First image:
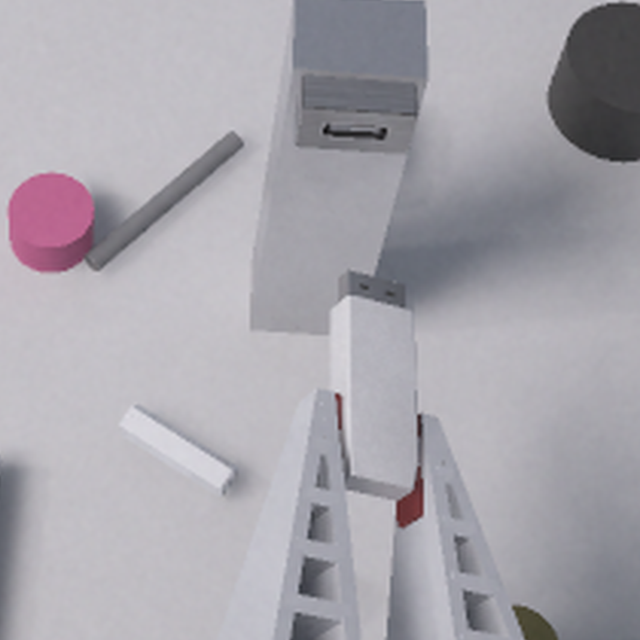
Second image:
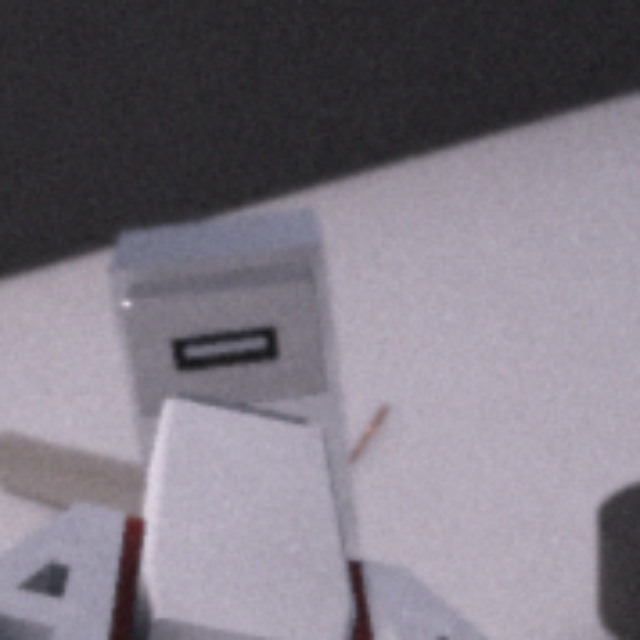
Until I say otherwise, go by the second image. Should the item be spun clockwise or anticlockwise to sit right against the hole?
anticlockwise
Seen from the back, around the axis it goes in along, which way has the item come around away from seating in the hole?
Clockwise
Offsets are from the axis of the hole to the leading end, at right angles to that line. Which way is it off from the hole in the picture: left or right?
Right
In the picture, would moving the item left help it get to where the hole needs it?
Yes
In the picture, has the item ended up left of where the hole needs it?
No
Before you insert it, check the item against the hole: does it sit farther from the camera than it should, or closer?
Closer
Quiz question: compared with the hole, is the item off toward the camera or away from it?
Toward it
